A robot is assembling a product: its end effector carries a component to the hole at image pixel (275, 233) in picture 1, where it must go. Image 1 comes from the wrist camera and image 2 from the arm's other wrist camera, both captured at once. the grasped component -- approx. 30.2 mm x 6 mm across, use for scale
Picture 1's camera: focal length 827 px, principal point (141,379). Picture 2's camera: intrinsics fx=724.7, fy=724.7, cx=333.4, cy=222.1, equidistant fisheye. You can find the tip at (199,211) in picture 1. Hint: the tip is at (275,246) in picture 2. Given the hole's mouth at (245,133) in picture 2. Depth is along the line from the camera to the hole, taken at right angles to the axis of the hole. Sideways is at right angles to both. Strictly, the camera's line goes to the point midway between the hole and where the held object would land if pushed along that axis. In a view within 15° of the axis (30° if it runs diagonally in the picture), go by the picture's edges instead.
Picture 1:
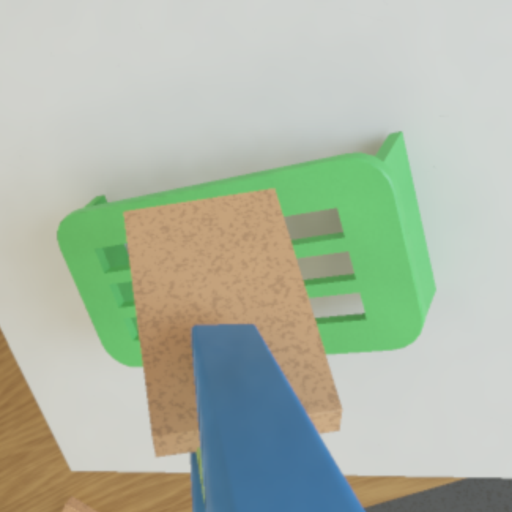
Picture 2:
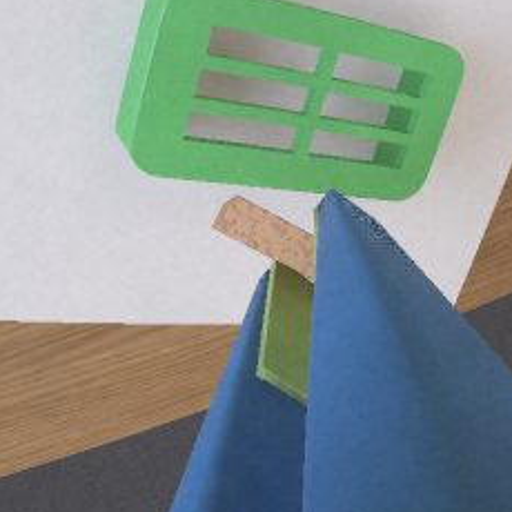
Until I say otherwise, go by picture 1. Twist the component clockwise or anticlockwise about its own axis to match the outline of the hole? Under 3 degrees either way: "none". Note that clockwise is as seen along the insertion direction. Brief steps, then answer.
Across its tip, its midline runs from (125,222) to (274,199)
Matched to the hole, that would run from (132,239) to (270,181)
So it's rolled about 18° clockwise
=> Anticlockwise

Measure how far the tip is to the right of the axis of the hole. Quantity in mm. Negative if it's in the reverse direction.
-15.6

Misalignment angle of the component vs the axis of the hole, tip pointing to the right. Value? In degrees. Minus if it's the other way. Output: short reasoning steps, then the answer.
Tip at (199,211)
20 mm back along its center line: (214,281)
If it were straight, that would be at (157,257)
The difference has a component of 59.3 px to the right
At about 5.43 px/mm, that's 59.3 / 5.43 = 10.9 mm
Its back end leans asin(10.9 / 20) = 33° that way, so its tip points to the left
=> -33

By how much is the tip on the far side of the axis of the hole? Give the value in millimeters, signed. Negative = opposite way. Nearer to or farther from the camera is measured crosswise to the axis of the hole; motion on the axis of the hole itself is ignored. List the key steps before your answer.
Picture 1: tip at (199,211), hole at (275,233)
Picture 2: tip at (275,246), hole at (245,133)
Let g be the gap along the axis, d the offset away from picture 1's camera, and s the offset to the right in picture 1
s ≈ -15.6 mm
In picture 1 it looks 5.1 mm out along the axis: 0.53 g + 0.84 d + 0.06 s = 5.1
In picture 2 it looks 14.0 mm across the axis (down is positive): -0.93 d - 0.37 s = 14.0
Solving: g = 25.4 mm, d = -8.8 mm
=> -8.8
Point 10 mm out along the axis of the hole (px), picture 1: (260,253)
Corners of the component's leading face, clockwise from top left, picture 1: (123,210), (274,187), (274,211), (127,233)
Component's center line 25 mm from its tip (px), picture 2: (289,250)
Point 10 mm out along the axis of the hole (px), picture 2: (261,148)
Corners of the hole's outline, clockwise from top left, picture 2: (190,111), (303,128), (295,154), (182,139)
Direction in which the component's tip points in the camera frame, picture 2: [-0.19, 0.00, 0.98]
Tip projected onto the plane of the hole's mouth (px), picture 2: (235,199)
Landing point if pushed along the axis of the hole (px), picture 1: (243,162)
